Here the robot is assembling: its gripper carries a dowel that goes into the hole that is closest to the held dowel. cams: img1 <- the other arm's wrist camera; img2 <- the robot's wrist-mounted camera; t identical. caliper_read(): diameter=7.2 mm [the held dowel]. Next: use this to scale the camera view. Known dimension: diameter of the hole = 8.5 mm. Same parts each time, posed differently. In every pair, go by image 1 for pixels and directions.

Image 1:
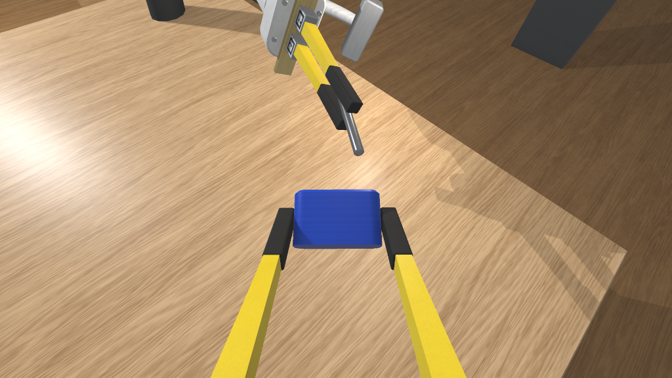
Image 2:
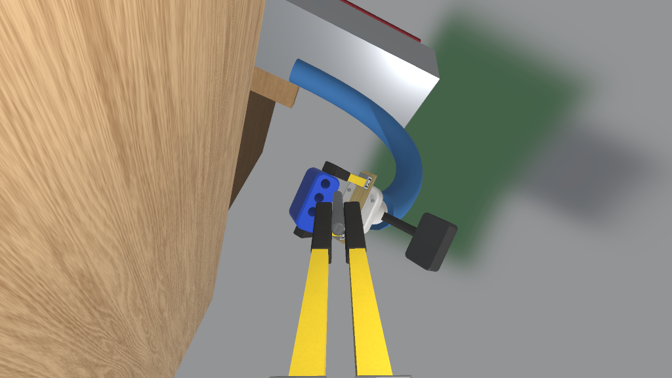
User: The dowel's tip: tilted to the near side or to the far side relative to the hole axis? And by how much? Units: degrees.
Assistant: 17° to the near side
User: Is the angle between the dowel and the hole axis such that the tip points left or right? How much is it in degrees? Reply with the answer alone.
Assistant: 12° right
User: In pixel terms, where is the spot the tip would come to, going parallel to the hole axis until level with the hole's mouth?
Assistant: (360, 194)

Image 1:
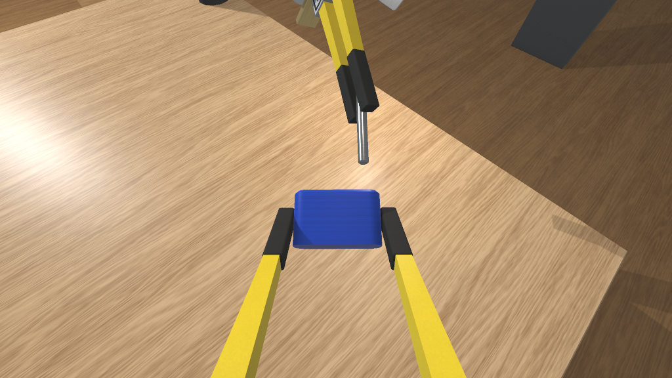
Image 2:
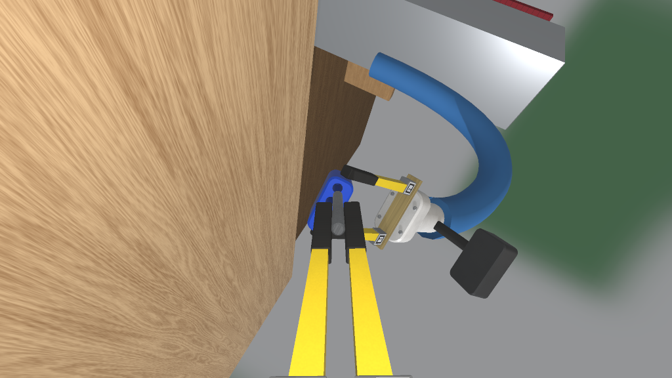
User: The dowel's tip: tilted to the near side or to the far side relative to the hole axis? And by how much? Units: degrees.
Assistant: 0°
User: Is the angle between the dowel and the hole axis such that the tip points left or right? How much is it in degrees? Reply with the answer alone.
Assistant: 0°
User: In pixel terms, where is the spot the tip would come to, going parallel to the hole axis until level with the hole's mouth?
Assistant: (364, 194)
